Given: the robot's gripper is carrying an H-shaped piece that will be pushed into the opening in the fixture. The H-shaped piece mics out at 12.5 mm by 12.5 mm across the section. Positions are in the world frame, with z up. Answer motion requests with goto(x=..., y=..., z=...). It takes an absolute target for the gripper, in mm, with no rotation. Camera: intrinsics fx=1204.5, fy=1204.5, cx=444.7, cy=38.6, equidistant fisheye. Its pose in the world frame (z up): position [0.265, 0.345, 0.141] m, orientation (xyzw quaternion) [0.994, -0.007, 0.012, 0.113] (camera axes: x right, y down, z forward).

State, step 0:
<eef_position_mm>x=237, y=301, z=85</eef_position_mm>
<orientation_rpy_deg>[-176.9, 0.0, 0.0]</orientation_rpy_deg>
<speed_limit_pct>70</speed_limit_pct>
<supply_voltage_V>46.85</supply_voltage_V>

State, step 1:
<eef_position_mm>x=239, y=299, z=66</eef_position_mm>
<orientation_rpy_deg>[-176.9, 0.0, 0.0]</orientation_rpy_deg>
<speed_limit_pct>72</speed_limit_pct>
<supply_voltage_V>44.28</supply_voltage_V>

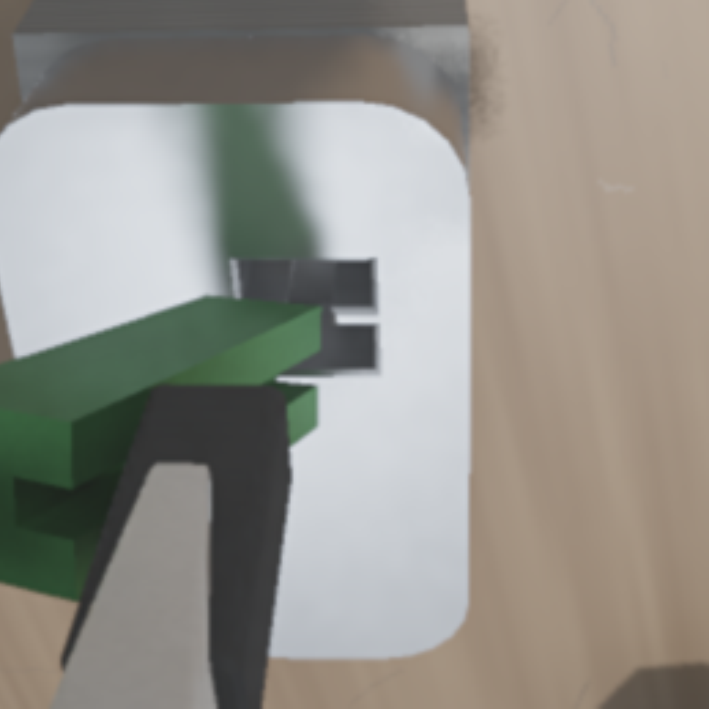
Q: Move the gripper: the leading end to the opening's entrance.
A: goto(x=243, y=300, z=59)
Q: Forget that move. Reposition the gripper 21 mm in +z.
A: goto(x=239, y=299, z=87)
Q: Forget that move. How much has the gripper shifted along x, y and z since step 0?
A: x=2, y=-2, z=-19
